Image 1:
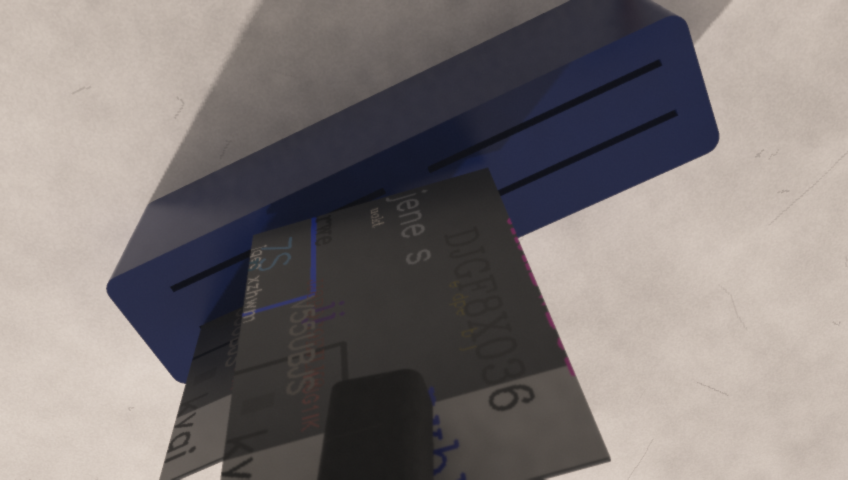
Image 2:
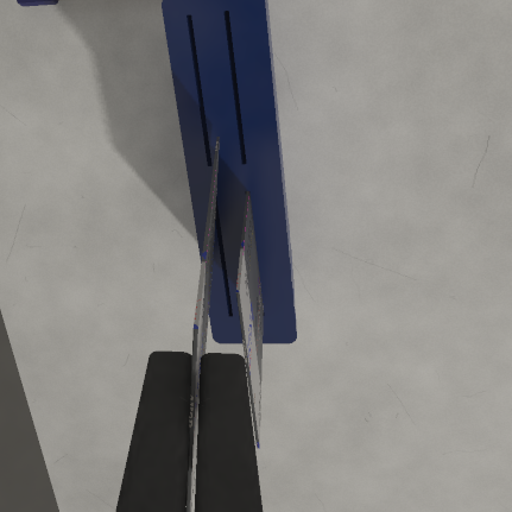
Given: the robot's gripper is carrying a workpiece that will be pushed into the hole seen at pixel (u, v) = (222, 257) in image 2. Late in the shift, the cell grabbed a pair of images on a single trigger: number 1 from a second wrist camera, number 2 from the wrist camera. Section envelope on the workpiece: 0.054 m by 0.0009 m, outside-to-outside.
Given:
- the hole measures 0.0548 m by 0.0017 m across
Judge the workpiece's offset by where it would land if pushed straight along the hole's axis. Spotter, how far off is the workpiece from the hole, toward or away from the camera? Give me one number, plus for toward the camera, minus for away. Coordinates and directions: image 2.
+22.8 mm
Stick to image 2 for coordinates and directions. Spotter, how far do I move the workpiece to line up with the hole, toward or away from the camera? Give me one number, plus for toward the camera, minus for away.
-22.8 mm
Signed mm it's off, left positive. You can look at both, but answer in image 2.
6.3 mm
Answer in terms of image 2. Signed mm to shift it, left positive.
-6.3 mm
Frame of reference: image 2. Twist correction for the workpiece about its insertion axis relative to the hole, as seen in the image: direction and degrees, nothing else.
counterclockwise 10°
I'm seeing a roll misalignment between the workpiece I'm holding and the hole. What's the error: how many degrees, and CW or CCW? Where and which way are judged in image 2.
10° CW
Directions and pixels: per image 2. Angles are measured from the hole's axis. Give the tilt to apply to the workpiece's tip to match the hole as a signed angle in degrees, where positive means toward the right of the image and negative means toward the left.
+3°
